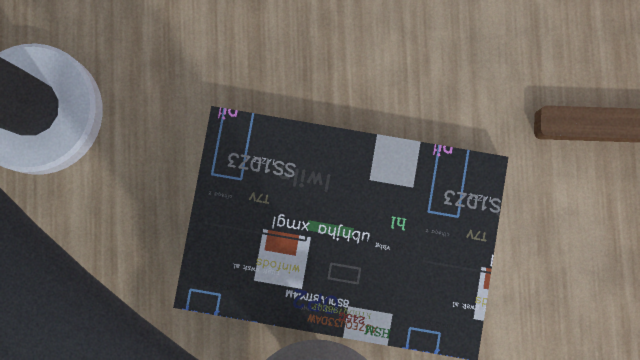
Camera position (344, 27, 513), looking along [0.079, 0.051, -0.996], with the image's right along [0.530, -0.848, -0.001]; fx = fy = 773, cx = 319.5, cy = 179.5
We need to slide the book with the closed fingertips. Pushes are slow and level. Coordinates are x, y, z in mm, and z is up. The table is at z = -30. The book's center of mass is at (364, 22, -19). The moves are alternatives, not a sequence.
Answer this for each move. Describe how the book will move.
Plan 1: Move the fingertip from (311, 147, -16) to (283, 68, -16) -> It slides, and turns counterclockwise by about 20° (seen from above).
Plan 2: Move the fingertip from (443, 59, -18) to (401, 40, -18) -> It slides along with almost no turn.
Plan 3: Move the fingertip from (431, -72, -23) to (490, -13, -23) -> It slides, and turns counterclockwise by about 15° (seen from above).
